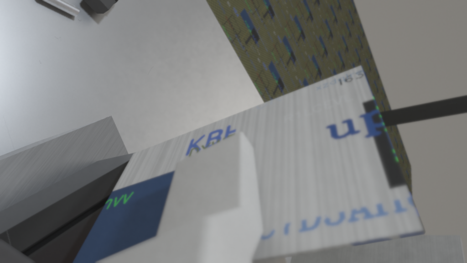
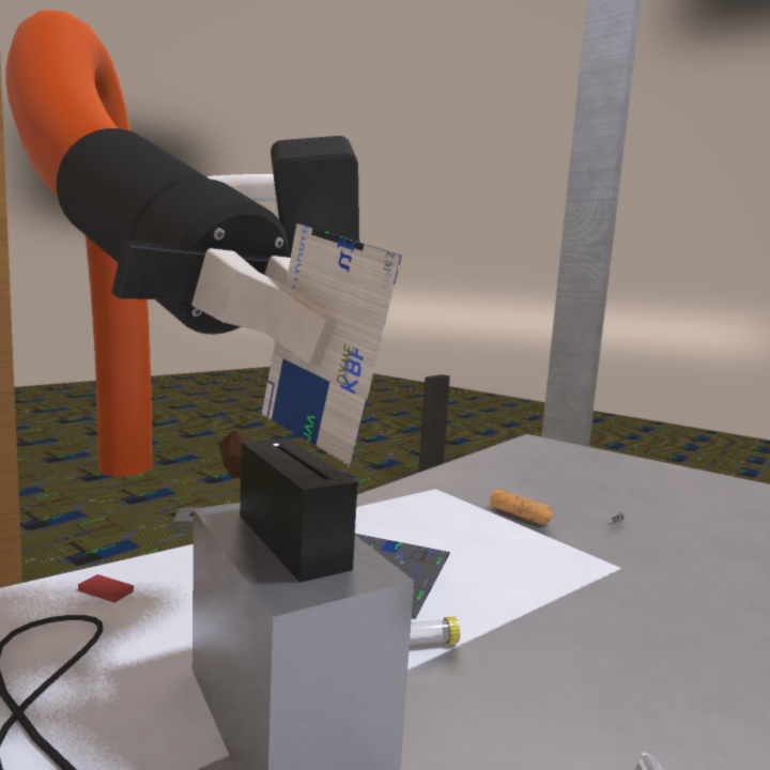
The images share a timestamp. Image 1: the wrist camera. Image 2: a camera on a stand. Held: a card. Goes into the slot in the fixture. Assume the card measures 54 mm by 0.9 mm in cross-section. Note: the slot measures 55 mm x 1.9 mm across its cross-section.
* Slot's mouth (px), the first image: (84, 216)
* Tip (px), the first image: (102, 210)
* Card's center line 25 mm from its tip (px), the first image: (163, 192)
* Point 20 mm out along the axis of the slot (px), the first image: (120, 214)
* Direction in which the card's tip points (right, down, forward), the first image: [-0.86, 0.31, 0.41]
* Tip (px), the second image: (303, 438)
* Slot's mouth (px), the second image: (299, 460)
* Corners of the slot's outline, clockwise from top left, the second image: (274, 444), (278, 444), (329, 478), (325, 478)
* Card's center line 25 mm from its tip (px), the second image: (315, 384)
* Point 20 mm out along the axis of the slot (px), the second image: (301, 414)
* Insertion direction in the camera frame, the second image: [-0.06, 0.99, 0.16]
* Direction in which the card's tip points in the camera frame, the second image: [-0.23, 0.93, 0.30]
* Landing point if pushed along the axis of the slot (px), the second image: (303, 460)
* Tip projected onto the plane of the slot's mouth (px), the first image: (86, 211)

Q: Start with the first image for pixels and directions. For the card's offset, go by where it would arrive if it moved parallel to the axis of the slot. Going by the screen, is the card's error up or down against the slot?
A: The error is up on the screen.

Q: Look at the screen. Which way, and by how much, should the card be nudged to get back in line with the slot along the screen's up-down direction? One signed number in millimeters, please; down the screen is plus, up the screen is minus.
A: +1.4 mm

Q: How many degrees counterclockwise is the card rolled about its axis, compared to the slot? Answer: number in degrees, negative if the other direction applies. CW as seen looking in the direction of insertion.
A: 22

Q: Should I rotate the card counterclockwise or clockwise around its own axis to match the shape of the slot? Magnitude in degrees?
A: 22° clockwise

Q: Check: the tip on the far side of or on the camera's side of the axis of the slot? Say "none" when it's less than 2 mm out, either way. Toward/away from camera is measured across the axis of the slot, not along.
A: none

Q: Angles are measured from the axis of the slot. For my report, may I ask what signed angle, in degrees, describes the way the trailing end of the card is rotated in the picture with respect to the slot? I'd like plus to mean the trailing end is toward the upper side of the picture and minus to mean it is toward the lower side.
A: +10°

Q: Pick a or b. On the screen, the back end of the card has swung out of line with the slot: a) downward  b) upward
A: b

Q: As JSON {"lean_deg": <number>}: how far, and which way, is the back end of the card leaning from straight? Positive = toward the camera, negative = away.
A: {"lean_deg": -9}

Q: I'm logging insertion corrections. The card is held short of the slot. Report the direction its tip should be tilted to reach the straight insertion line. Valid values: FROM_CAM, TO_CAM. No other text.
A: FROM_CAM

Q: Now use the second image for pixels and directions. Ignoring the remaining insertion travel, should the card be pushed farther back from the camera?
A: Yes.

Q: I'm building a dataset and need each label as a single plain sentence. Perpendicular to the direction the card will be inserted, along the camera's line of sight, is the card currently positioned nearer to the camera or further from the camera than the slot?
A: It is positioned nearer to the camera.
